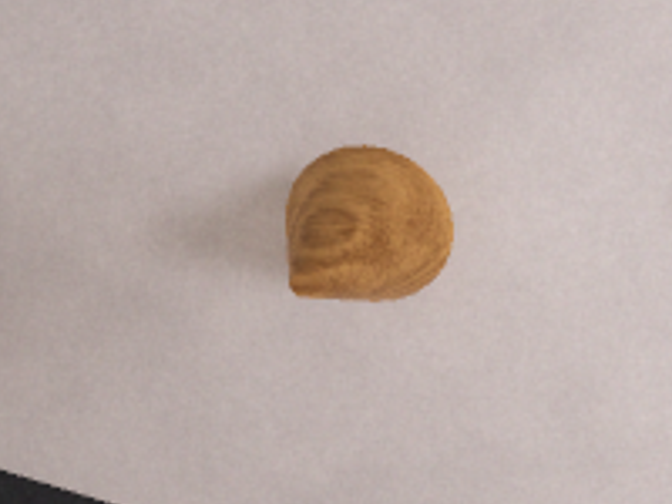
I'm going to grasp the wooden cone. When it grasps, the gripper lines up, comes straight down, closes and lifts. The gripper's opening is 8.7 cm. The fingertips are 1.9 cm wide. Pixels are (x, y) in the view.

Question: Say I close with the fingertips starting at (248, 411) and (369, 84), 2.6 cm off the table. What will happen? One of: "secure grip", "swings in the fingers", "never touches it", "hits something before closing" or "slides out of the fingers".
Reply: secure grip
